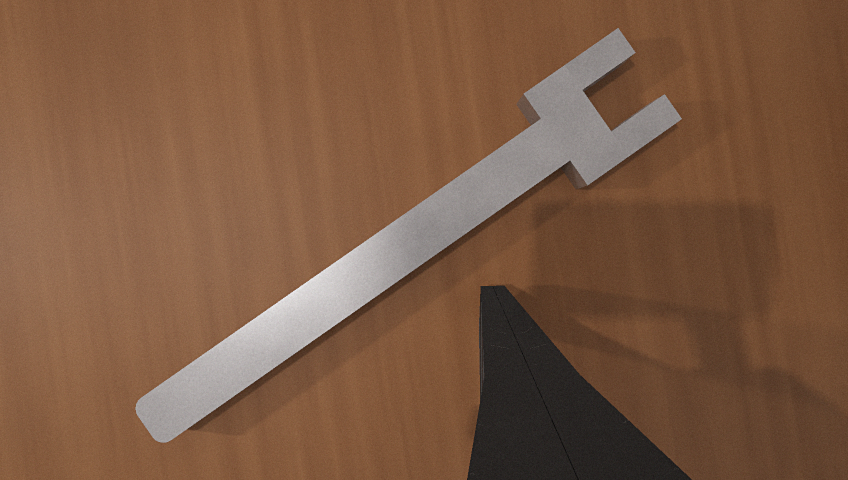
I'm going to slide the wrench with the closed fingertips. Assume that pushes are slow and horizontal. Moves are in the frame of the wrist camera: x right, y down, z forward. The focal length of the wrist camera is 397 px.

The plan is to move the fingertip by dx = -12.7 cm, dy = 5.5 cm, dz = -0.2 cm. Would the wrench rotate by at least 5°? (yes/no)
no
